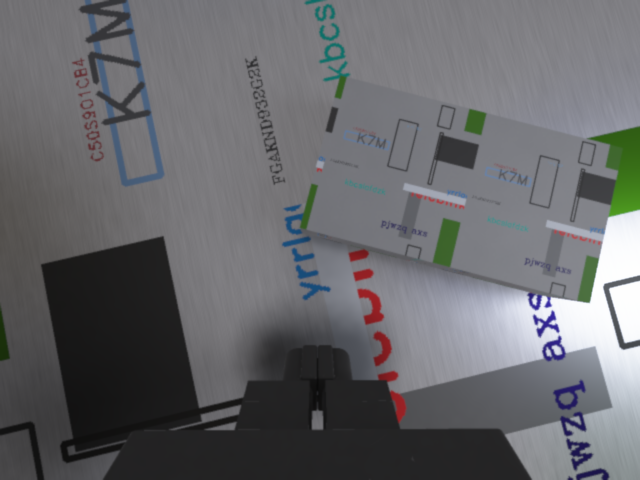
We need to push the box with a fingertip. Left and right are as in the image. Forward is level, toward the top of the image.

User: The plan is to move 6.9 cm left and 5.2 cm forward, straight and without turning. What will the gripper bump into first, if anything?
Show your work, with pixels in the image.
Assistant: Path of the gripper's tip: (317, 360) to (161, 241)
Height above the table: 1.5 cm to 1.5 cm
Nothing is in the way.
Answer: Nothing

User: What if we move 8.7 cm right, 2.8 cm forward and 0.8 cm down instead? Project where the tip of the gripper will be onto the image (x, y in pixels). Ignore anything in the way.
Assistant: (503, 294)

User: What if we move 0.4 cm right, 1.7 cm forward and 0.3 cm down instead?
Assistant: (326, 320)
